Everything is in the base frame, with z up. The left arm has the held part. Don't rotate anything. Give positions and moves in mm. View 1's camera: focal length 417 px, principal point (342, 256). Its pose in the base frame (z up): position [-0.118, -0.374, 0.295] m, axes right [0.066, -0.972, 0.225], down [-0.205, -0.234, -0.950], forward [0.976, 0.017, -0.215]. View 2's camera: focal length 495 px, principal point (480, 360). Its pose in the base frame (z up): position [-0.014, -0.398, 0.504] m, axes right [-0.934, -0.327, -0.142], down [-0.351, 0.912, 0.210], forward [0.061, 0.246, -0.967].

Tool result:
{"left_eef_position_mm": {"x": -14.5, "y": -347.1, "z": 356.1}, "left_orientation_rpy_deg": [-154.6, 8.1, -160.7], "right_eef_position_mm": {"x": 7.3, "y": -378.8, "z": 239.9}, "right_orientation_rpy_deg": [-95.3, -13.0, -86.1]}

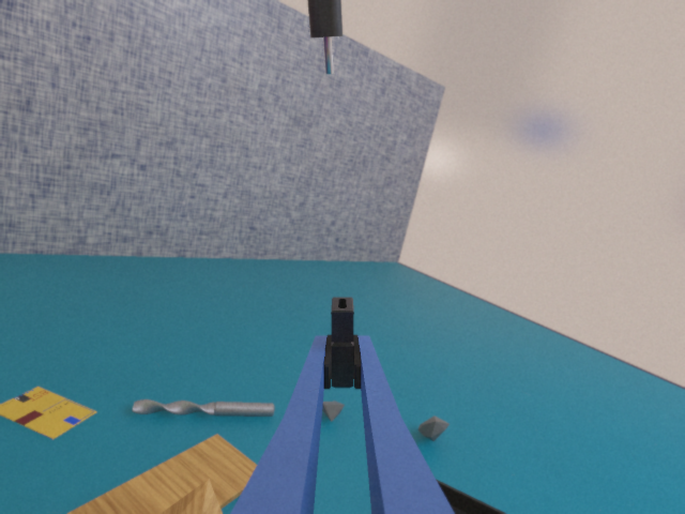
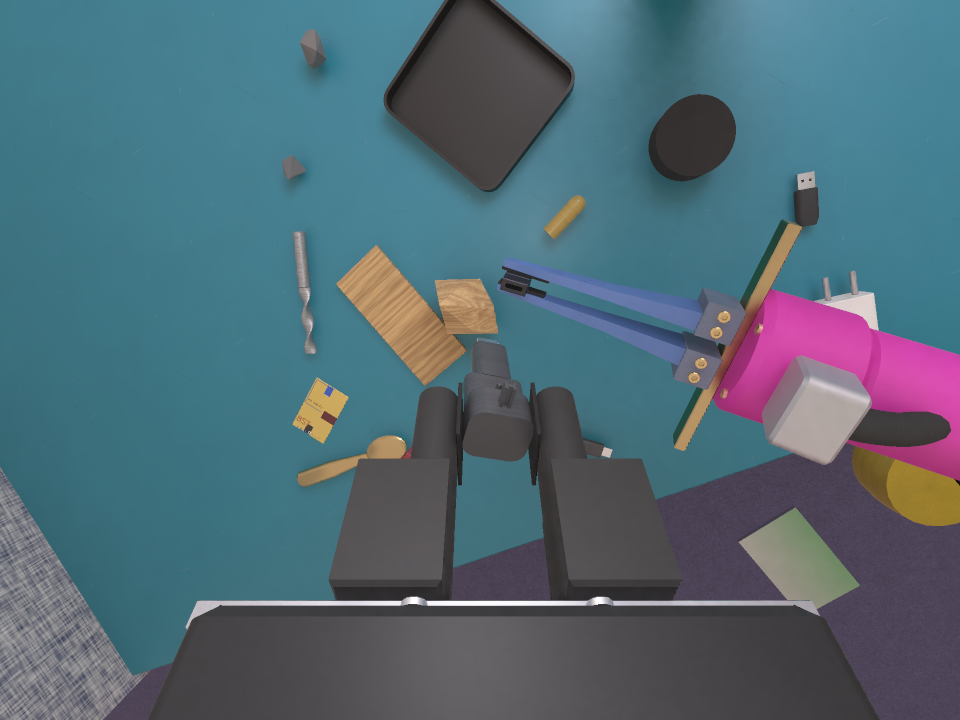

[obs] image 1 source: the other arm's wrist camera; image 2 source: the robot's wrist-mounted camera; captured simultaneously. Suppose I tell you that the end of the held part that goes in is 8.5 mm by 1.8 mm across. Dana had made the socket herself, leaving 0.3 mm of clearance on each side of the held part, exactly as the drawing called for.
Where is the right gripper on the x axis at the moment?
7.3 mm
